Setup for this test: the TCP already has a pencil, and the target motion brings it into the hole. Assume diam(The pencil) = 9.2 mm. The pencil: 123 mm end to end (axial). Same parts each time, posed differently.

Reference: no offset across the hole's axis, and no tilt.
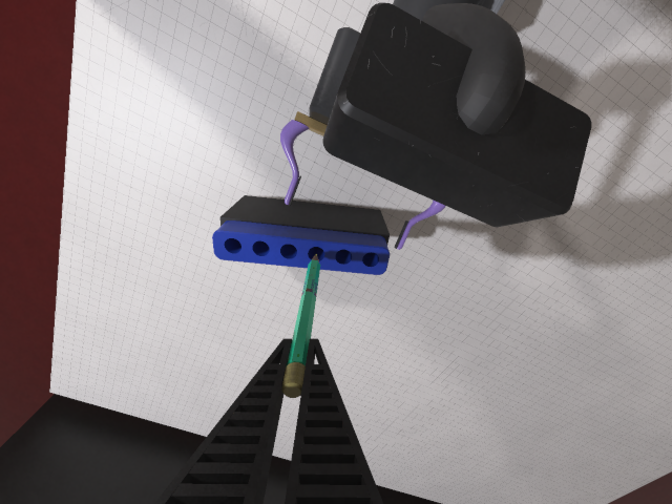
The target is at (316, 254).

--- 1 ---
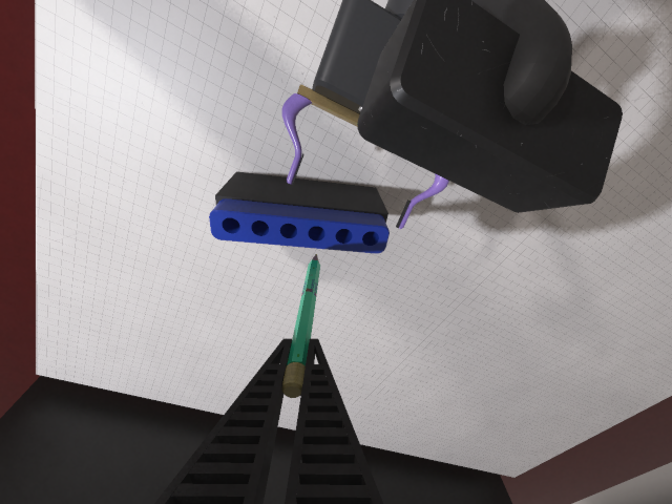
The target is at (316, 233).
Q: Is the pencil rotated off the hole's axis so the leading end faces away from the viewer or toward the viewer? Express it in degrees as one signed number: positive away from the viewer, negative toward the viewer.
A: +5
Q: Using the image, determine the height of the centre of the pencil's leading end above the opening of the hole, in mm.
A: 8 mm

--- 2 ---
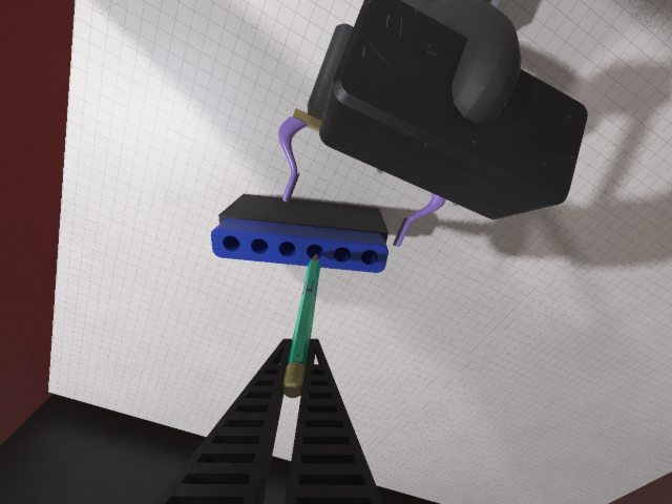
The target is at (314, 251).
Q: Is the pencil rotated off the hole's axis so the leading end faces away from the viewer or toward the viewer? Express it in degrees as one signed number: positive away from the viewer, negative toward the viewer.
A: 0
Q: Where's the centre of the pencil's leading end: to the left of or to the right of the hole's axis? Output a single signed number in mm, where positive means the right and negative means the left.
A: +1
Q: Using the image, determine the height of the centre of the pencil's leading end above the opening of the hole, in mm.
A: 1 mm

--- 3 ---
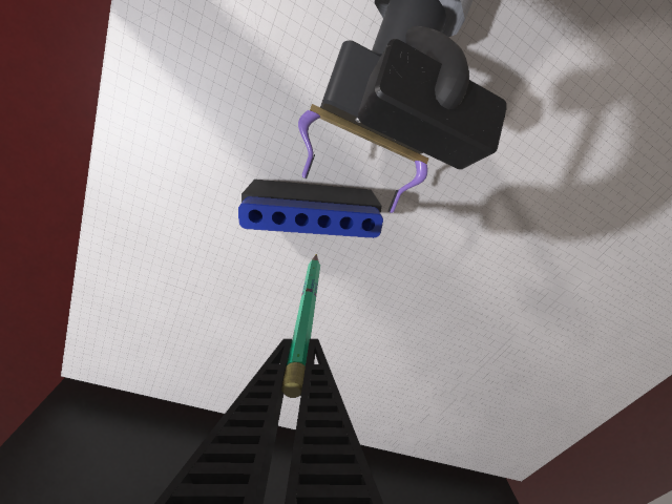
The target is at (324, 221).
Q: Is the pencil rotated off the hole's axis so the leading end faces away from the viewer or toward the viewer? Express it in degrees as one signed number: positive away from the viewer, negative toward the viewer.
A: 0
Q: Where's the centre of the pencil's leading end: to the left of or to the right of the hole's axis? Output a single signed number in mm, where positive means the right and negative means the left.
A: -8
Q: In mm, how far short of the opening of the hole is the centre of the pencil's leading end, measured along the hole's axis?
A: Hard to tell from this far: roughly 51 to 80 mm. A closer look would settle it.

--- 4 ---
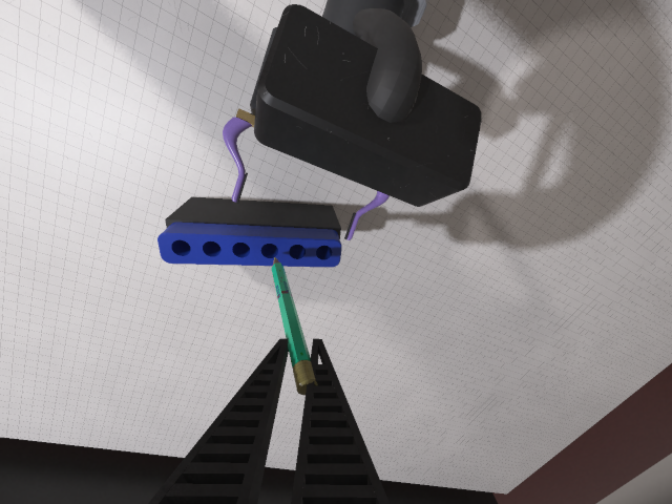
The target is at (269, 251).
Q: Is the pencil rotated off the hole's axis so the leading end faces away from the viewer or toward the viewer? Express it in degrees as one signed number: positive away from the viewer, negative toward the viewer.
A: +2
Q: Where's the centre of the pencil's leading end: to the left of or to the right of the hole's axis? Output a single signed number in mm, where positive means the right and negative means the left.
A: +5
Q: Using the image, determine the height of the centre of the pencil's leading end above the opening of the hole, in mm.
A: 8 mm

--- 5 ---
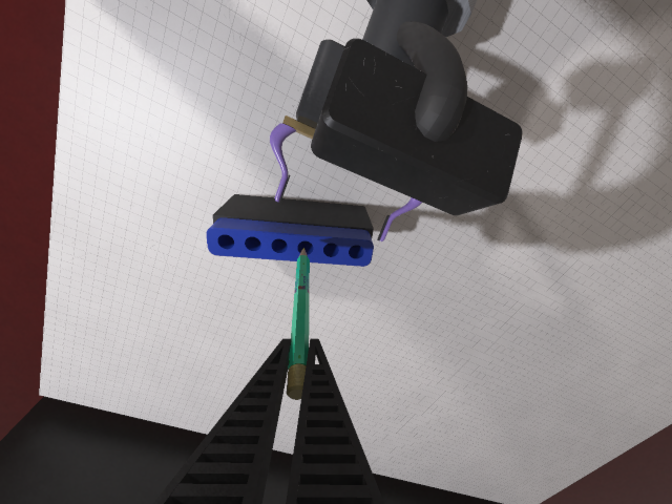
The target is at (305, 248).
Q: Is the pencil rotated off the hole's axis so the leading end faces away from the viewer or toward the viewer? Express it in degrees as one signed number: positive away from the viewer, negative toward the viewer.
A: -2
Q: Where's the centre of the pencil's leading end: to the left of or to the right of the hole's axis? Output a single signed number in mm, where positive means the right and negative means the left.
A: -1
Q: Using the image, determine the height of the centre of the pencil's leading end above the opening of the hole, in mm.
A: 17 mm

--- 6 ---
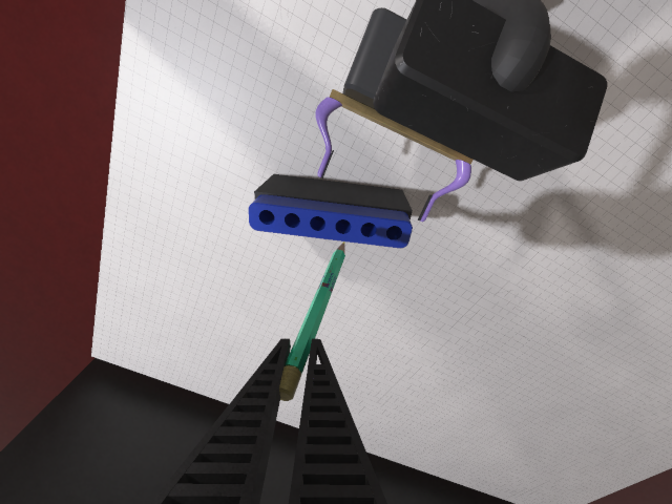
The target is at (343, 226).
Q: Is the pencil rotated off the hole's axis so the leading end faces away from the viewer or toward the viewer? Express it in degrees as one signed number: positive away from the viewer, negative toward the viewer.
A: -7
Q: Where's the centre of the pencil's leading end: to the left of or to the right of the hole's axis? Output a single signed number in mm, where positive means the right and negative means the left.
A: +2
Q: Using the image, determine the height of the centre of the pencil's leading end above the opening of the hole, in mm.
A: 29 mm

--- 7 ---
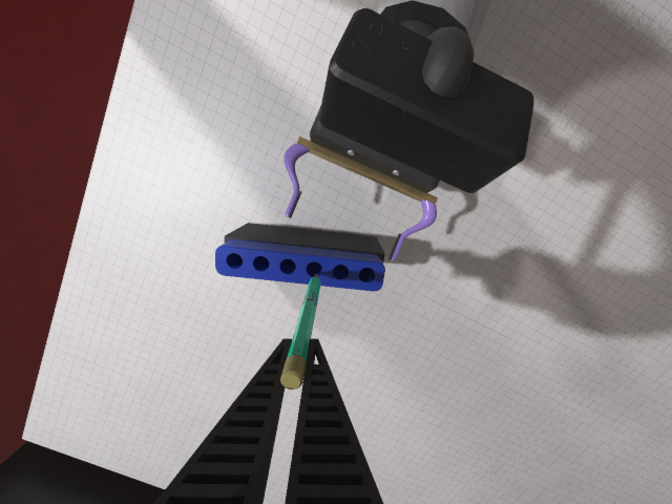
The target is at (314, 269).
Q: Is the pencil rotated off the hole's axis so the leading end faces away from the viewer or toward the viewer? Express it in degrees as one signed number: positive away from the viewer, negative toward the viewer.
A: 0
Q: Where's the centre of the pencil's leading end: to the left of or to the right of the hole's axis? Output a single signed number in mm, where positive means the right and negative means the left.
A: +3
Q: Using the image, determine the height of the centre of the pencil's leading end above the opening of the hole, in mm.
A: 3 mm
